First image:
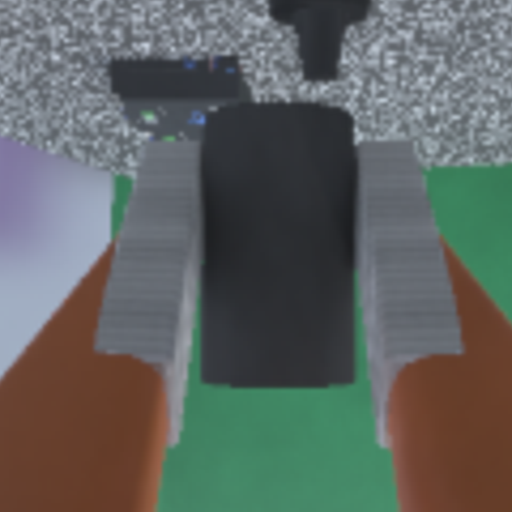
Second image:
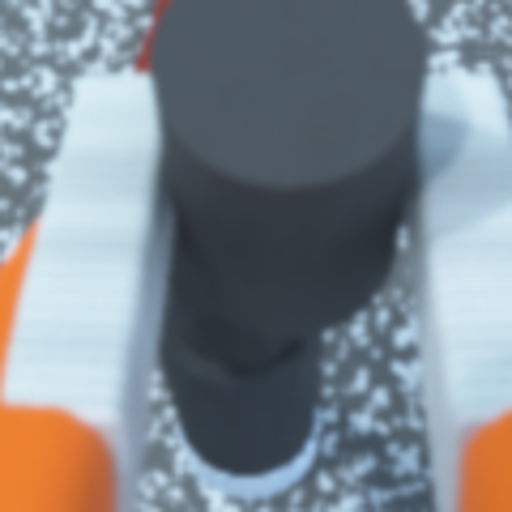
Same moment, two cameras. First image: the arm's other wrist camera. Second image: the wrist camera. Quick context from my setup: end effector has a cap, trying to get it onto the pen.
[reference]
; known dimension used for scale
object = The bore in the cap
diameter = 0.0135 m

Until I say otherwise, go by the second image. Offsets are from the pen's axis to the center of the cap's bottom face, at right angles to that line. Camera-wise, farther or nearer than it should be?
Nearer

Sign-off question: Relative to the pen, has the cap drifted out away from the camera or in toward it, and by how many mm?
In toward the camera, 4 mm

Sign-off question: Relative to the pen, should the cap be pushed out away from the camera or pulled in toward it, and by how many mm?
Out away from the camera, 4 mm

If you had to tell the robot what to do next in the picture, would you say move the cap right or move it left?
I'd say move it left.
